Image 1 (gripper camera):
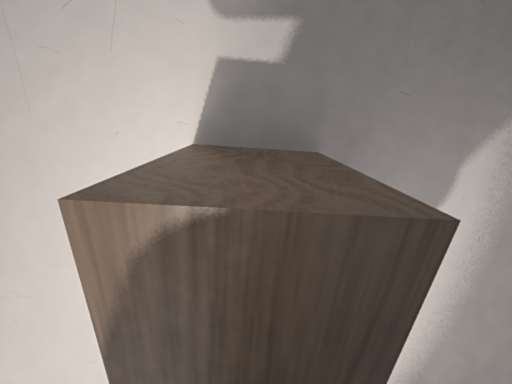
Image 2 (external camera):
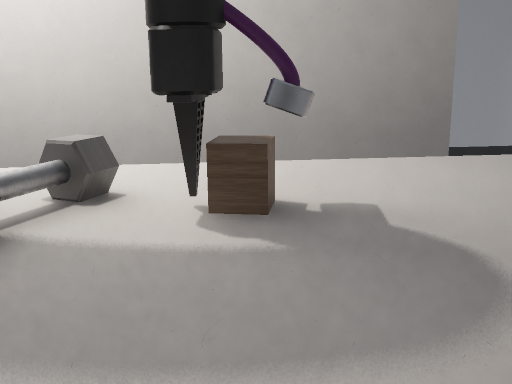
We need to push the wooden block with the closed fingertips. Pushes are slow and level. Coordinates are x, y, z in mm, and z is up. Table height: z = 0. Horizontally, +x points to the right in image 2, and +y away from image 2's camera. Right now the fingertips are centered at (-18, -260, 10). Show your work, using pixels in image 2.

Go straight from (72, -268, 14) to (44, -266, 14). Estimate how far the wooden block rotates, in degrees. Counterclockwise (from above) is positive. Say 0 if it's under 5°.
Center of mass: (242, 173)
Path: (289, 191) to (259, 191)
The line of the push goes through the center of mass.
That leaves almost no lever to turn it.
Answer: 0
